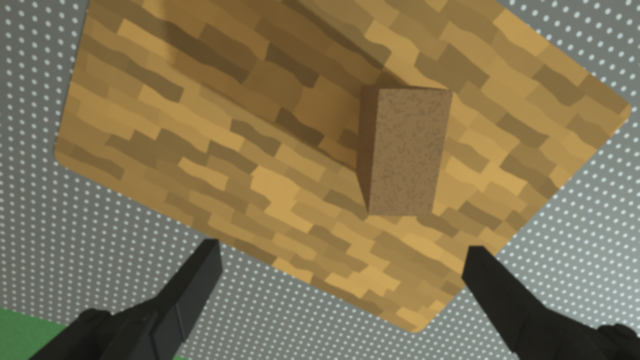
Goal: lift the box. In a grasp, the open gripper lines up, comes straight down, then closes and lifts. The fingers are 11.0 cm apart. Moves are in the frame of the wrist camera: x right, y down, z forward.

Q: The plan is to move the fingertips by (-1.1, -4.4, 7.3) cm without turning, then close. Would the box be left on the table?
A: Yes.

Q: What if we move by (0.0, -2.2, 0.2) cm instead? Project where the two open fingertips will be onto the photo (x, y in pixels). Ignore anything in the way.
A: (222, 207) and (462, 213)

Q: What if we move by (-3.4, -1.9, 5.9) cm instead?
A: (202, 203) and (367, 207)

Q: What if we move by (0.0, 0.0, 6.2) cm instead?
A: (253, 230) and (416, 234)
